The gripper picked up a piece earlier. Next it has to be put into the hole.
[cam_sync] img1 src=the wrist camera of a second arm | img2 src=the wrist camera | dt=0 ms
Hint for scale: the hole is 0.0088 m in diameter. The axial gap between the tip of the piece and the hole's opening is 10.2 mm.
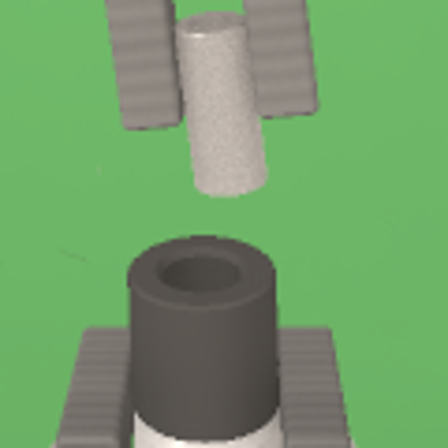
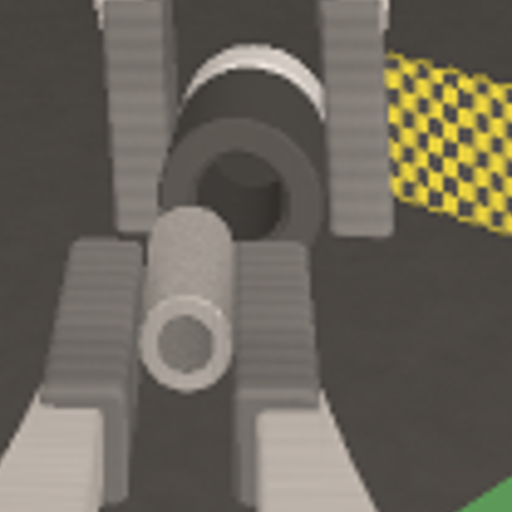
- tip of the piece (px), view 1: (231, 180)
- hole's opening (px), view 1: (201, 268)
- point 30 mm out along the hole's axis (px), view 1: (191, 6)
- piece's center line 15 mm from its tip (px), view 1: (213, 49)
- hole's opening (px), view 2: (239, 202)
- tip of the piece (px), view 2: (191, 248)
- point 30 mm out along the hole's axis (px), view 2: (207, 355)
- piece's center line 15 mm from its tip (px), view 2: (186, 326)
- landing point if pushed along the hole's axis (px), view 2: (202, 202)
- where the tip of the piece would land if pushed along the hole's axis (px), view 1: (234, 267)

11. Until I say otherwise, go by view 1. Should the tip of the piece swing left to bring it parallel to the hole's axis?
yes

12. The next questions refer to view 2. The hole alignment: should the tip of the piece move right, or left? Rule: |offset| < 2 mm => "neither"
right

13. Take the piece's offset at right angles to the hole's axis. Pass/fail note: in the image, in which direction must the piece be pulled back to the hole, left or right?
Right
